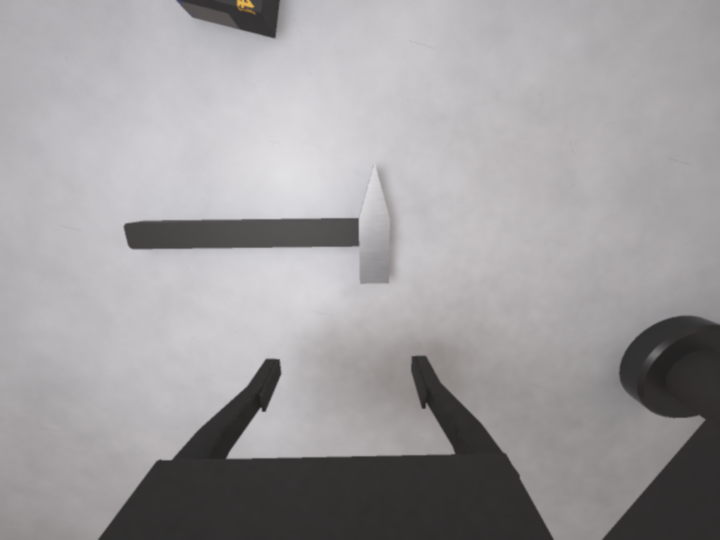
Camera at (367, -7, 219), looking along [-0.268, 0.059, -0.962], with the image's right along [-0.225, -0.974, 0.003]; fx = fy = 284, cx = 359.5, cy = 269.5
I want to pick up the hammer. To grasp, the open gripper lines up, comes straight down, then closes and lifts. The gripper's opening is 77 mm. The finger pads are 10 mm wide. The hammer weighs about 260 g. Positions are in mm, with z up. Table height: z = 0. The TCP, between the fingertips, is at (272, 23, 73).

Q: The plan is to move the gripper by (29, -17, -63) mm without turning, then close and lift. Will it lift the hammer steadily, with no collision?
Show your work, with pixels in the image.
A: Open fingertips: (312, 280) and (411, 278)
Their height above the table: 10 mm
Way in: clear.
The fingers overlap it by 12 mm from their tips.
Width at the pads: 21 mm
Once gripped, the pads press on it head-on.
Weight: about 260 g
Center of mass: (358, 235), 35 mm horizontally from the middle of where it's gripped
The pads can hold that.
Answer: Yes.
